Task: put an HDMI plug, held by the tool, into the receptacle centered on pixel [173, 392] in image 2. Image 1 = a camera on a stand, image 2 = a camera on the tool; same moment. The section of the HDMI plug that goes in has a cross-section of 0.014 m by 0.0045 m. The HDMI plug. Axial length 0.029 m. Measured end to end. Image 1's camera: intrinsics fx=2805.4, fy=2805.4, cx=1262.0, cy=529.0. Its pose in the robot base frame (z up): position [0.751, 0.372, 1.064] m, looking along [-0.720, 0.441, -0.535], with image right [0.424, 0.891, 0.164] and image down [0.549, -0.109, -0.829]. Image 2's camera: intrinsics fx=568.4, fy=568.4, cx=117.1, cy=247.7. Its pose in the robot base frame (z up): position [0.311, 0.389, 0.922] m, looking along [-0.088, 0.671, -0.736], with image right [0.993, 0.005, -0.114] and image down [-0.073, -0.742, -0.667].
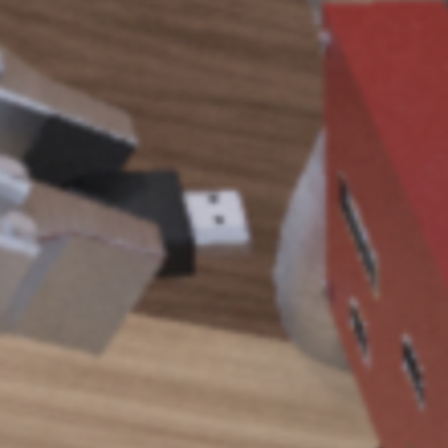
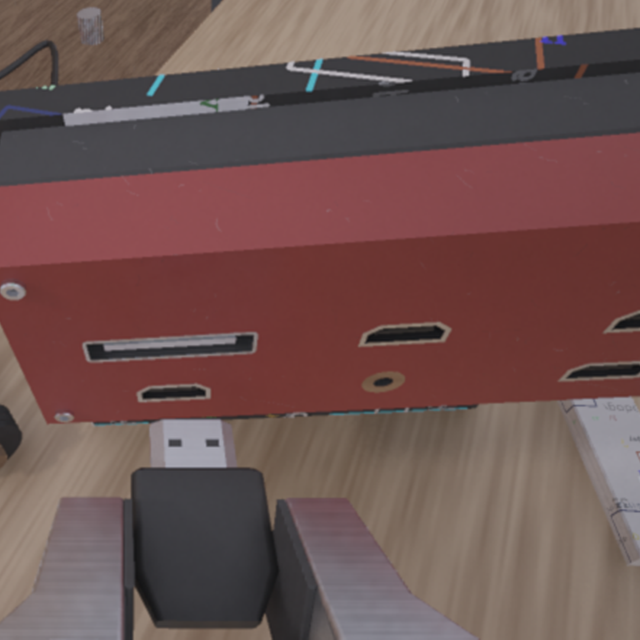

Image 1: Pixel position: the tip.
(243, 219)
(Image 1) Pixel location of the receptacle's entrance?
(359, 329)
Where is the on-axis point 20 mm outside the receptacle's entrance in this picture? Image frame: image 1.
(239, 338)
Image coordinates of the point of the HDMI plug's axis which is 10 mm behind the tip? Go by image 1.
(179, 222)
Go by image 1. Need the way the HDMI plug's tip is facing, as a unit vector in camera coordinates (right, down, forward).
[0.89, -0.11, 0.44]
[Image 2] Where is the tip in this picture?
(190, 424)
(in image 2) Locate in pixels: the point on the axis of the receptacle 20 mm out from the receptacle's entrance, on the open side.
(179, 482)
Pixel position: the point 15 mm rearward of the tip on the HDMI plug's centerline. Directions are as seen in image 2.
(198, 516)
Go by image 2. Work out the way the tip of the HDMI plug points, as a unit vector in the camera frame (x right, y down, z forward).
[0.01, -0.74, 0.67]
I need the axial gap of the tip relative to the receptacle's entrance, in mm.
19.1
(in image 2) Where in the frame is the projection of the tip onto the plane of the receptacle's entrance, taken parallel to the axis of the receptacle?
(182, 331)
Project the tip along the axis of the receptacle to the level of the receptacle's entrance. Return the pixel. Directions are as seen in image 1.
(361, 212)
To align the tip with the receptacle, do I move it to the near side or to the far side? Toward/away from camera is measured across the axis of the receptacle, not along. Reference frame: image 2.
Far side
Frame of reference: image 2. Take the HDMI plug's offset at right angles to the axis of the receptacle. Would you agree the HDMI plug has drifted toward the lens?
Yes
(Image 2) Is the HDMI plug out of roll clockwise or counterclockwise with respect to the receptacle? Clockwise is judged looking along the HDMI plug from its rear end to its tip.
Clockwise
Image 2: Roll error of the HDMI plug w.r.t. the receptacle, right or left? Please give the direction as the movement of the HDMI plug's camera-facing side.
Right
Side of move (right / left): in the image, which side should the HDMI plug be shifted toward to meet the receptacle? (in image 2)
Left
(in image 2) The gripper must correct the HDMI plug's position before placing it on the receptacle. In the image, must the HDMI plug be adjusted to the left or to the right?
To the left
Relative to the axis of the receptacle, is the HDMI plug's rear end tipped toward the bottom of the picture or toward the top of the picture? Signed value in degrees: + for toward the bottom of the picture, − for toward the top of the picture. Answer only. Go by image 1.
0
